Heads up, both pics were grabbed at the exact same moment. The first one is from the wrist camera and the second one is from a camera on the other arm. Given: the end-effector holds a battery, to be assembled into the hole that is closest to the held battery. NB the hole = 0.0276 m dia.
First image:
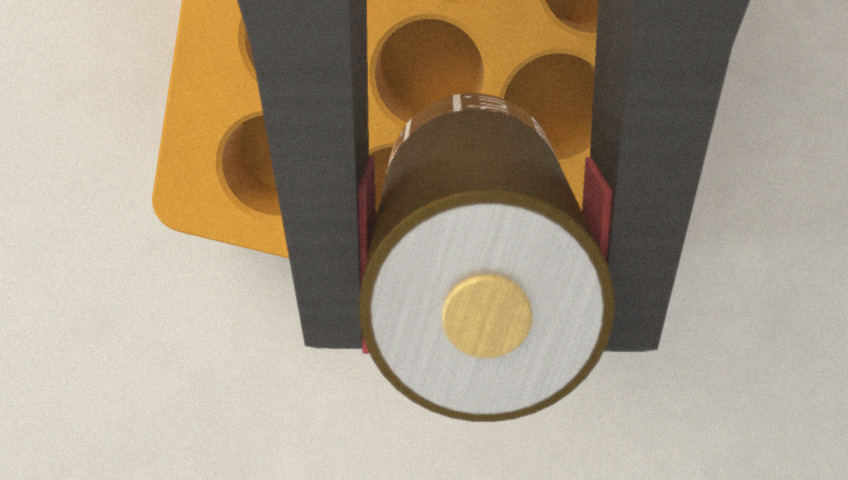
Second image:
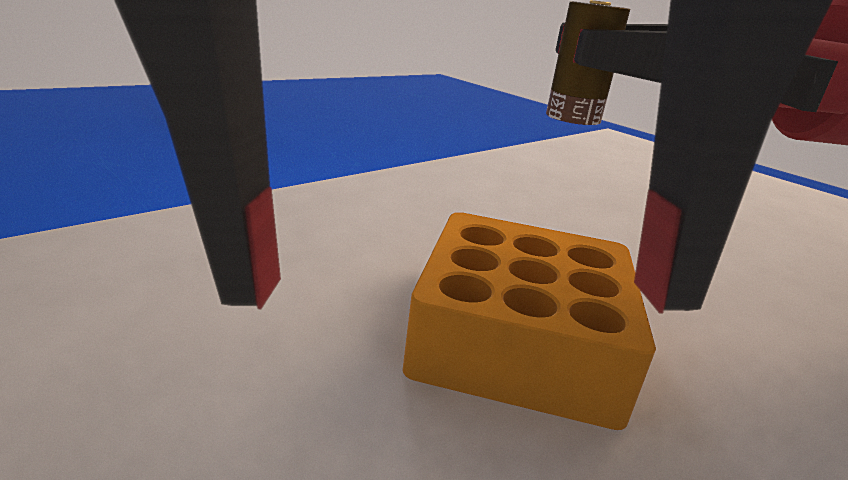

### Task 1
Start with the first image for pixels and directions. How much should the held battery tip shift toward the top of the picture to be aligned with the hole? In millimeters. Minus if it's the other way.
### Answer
0.5
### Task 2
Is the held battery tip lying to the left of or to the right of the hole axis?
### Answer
right
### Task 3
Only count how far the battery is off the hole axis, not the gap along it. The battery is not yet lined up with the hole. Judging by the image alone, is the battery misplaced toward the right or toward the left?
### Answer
Toward the right
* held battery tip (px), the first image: x=471, y=175
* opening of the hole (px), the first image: x=429, y=75
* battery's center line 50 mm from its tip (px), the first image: x=486, y=313
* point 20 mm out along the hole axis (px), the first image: x=428, y=90
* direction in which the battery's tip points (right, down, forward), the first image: [0.02, -0.35, 0.94]
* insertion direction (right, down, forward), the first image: [0.02, -0.35, 0.94]
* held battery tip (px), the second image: x=573, y=118
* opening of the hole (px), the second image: x=533, y=269
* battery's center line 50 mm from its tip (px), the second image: x=599, y=4
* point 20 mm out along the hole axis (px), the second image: x=540, y=238
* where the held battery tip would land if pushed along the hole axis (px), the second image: x=535, y=276
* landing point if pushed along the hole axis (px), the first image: x=460, y=77
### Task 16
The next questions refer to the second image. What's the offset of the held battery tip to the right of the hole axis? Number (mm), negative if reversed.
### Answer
2.0
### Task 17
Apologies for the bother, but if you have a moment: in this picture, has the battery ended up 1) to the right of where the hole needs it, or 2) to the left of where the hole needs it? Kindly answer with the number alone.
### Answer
1
